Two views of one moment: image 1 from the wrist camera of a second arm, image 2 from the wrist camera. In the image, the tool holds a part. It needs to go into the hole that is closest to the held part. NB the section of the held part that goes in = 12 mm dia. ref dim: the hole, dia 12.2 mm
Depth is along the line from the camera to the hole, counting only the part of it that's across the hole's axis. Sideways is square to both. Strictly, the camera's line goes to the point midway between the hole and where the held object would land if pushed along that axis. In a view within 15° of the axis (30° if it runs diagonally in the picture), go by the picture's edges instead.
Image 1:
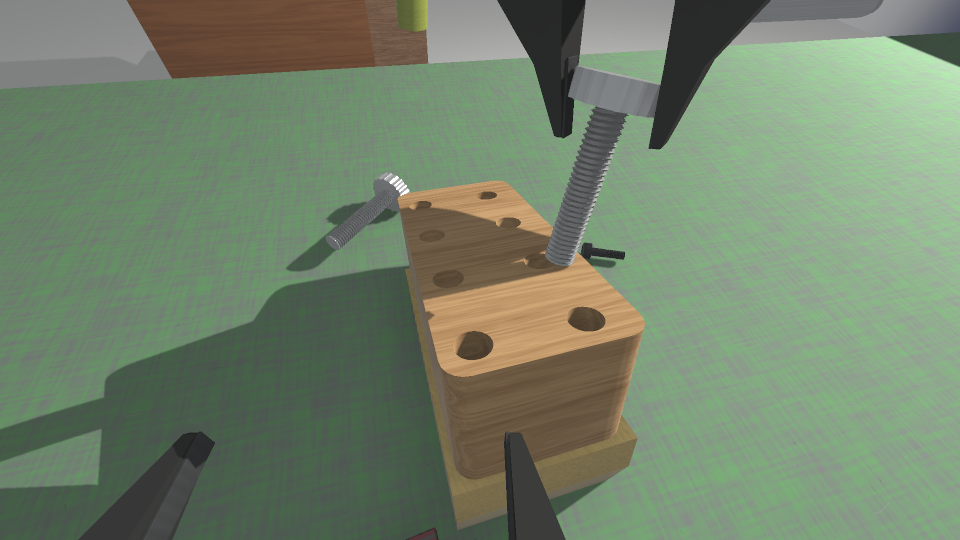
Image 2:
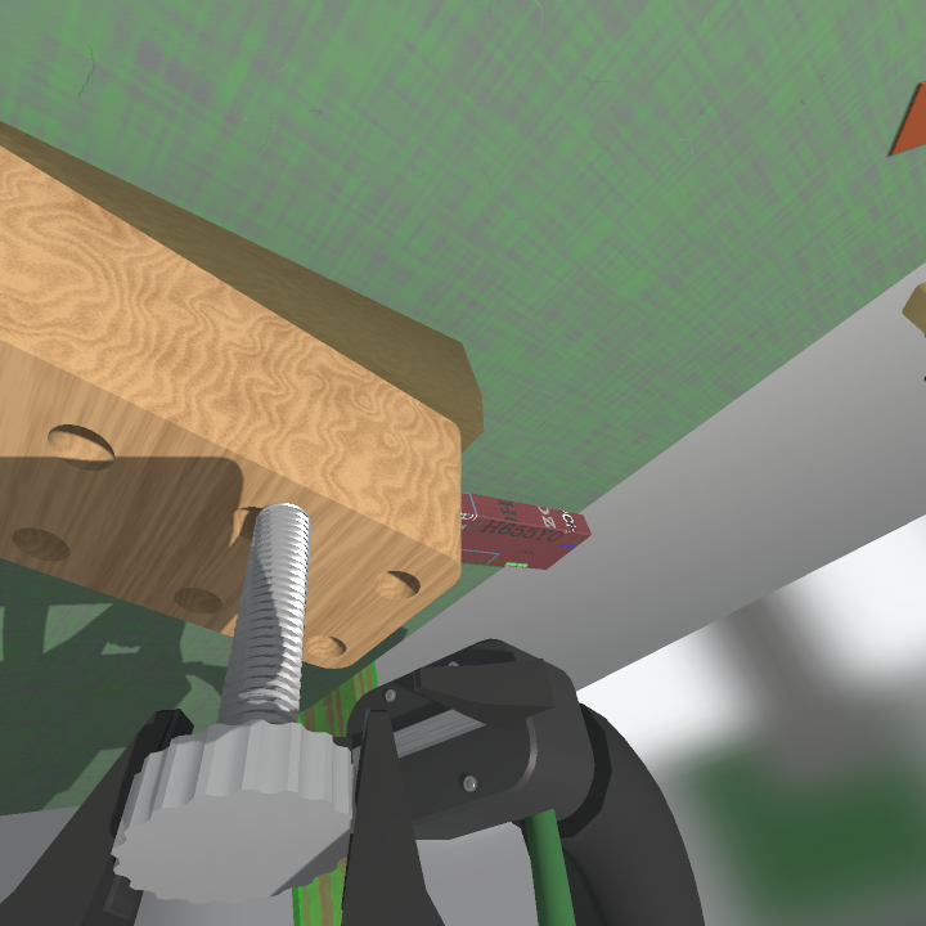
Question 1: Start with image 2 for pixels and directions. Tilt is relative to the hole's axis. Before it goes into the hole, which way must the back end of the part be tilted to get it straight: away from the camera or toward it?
The back end must be tilted 12° away from the camera.
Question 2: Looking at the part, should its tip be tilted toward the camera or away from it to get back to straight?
toward
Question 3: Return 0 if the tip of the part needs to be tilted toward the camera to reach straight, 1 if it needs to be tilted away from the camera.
0
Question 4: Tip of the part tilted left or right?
Left
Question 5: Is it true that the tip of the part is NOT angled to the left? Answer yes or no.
no
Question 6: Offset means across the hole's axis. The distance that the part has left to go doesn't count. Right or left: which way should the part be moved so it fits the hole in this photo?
left
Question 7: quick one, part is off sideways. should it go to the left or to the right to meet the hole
to the left
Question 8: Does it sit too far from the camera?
No.
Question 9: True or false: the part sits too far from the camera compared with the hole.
False
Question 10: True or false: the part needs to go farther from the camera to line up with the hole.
True
